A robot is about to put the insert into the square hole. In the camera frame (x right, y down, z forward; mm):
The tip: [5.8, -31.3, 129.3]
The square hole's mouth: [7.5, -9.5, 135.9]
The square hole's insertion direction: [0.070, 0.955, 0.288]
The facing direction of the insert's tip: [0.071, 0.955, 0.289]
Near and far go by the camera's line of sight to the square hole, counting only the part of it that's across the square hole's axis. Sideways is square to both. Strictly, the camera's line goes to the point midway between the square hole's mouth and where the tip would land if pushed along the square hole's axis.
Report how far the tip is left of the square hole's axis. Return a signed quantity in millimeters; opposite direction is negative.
0.0

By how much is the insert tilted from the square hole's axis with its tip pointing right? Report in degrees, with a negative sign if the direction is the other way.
0

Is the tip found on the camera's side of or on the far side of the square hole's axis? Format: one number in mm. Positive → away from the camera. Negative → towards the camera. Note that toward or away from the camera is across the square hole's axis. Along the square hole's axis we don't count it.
0.0
